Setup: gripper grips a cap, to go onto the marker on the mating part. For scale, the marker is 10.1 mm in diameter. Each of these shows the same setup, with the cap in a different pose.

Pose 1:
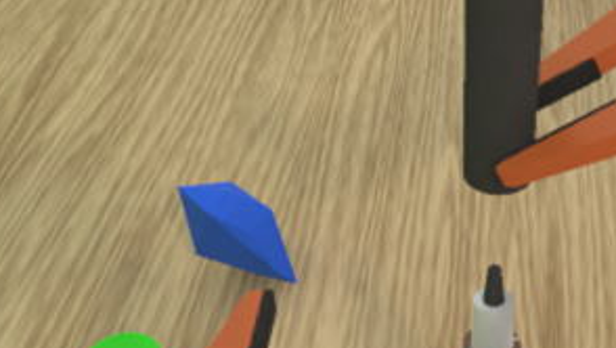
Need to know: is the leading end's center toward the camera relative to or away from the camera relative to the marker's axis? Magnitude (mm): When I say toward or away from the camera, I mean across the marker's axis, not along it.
0.0 mm
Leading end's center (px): (497, 175)
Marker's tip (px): (494, 268)
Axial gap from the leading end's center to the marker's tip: 25.1 mm

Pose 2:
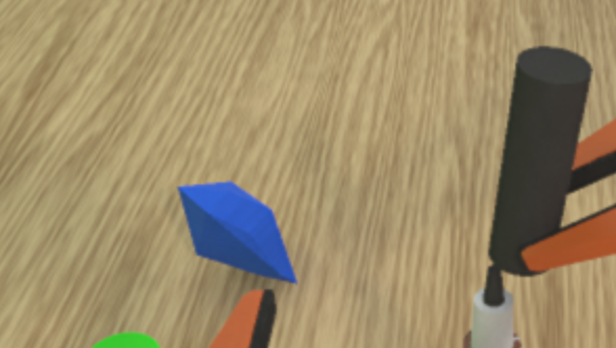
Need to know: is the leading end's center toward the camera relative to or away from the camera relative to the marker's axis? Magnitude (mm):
Toward, 2.3 mm
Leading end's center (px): (521, 256)
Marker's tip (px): (494, 268)
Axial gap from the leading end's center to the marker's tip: 5.9 mm

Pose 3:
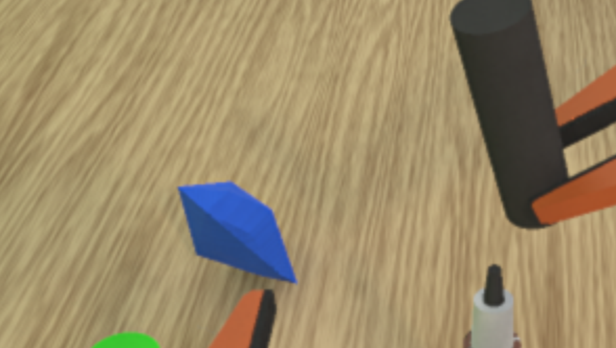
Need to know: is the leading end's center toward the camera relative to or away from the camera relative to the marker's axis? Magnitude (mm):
Toward, 5.1 mm
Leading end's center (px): (539, 205)
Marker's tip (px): (494, 268)
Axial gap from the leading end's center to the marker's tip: 21.9 mm

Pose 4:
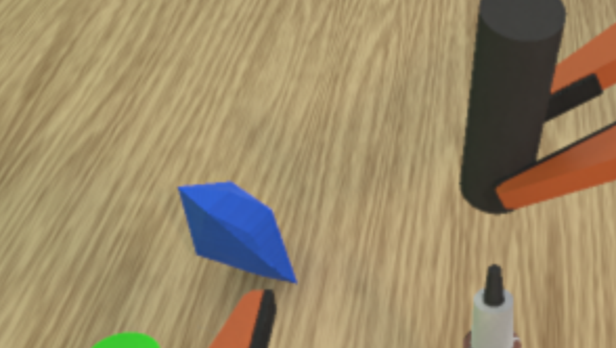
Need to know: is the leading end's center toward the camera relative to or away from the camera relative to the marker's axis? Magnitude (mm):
Toward, 4.3 mm
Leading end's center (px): (494, 186)
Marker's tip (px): (494, 268)
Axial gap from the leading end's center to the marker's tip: 25.3 mm

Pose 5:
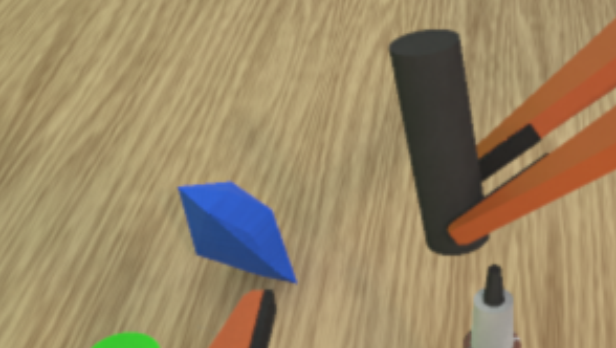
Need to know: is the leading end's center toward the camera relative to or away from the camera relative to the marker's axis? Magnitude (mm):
Away, 5.9 mm
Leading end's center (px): (458, 239)
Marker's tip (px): (494, 268)
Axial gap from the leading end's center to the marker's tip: 3.4 mm

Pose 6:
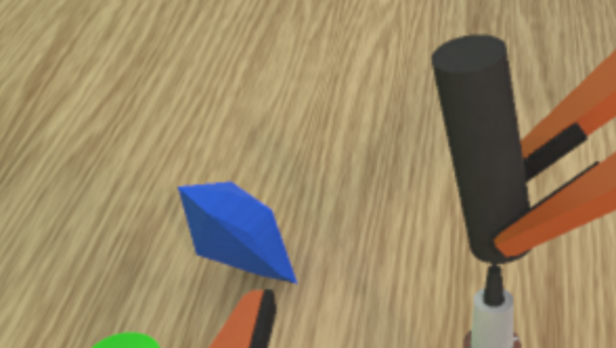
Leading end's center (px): (502, 243)
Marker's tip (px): (494, 268)
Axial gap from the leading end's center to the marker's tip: 7.2 mm
